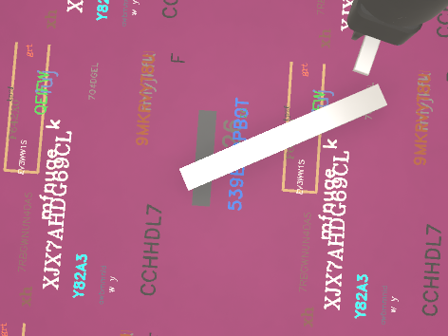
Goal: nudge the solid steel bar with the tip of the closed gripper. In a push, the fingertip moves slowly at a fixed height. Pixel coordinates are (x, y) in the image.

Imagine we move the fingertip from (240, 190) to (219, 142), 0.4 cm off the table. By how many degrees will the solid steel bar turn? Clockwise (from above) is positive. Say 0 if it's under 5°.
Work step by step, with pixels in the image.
In the image, it goes mostly up.
The center of mass is at (282, 137).
The push's line passes left of the center of mass.
Pushing up, left of the center of mass, turns it clockwise.
Answer: 17
